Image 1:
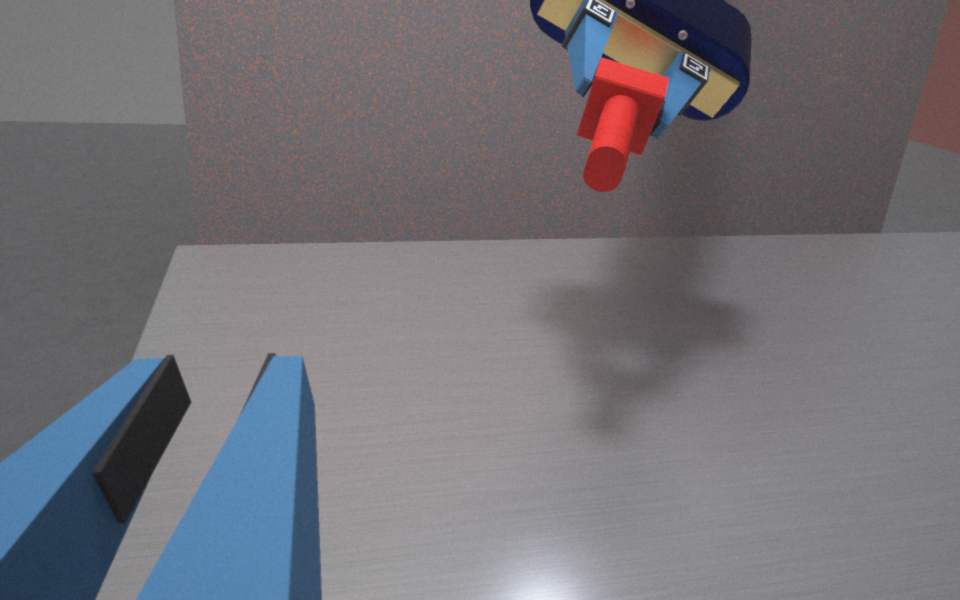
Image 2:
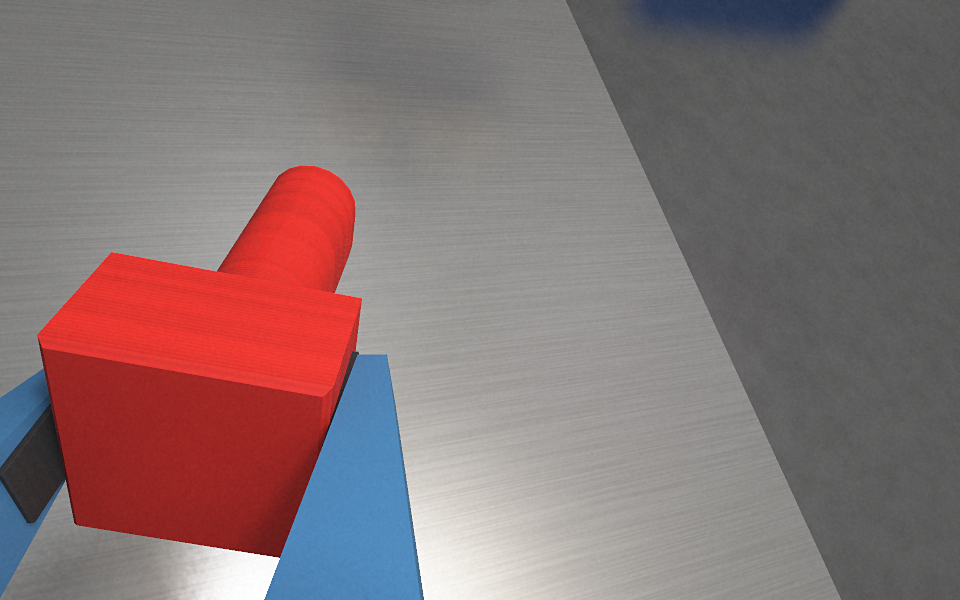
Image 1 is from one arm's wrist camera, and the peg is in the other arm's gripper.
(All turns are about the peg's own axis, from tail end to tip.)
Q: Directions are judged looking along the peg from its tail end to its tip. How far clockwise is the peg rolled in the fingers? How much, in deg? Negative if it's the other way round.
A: 14
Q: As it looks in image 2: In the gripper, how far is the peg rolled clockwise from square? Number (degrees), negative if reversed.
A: 14
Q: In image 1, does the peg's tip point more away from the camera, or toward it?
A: Toward
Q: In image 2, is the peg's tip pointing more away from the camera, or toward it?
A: Away
